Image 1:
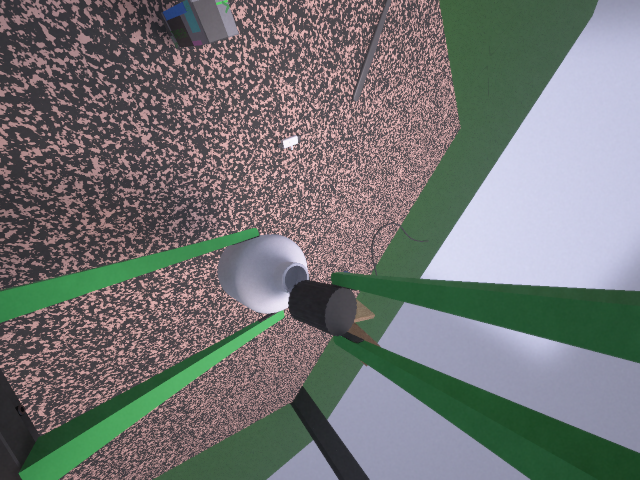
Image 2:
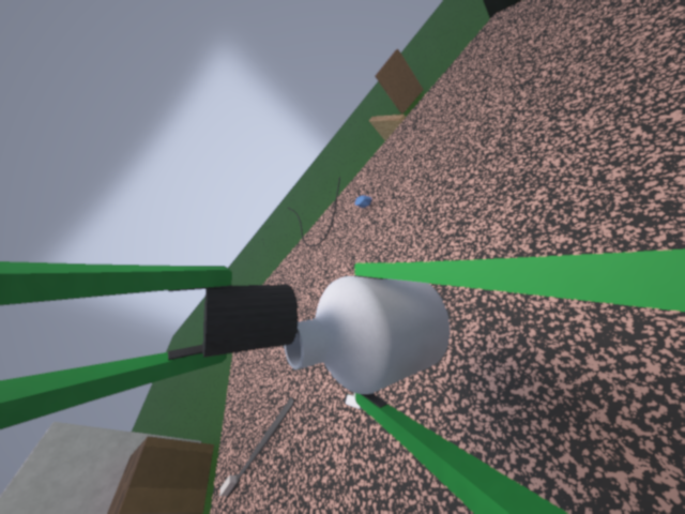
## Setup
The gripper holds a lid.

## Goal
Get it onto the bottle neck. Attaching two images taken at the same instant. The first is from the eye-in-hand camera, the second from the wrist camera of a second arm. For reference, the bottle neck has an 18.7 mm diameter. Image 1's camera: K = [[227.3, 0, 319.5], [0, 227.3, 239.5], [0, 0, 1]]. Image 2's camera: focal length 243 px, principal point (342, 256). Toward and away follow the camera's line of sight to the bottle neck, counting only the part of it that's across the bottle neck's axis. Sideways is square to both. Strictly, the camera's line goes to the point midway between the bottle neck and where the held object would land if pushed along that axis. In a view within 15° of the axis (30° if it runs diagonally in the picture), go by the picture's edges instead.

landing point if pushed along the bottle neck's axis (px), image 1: (302, 299)
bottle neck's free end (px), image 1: (296, 278)

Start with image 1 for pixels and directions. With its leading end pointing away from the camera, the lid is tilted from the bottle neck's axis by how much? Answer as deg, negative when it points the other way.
-6

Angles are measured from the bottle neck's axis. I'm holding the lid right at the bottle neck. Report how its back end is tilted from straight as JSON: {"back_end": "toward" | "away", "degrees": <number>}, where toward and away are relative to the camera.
{"back_end": "away", "degrees": 6}
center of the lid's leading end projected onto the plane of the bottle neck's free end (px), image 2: (292, 313)
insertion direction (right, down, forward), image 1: [-0.60, 0.02, 0.80]
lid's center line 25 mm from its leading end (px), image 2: (220, 319)
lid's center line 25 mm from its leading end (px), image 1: (335, 309)
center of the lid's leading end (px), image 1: (304, 300)
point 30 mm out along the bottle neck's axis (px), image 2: (211, 365)
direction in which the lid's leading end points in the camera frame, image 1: [-0.68, 0.00, 0.73]

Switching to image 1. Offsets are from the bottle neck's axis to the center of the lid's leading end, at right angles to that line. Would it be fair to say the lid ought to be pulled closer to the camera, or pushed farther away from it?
pulled

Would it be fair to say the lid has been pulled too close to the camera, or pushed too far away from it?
pushed
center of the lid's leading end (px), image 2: (287, 313)
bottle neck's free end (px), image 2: (292, 346)
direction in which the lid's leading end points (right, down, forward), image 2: [0.86, 0.04, 0.51]
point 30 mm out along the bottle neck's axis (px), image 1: (328, 286)
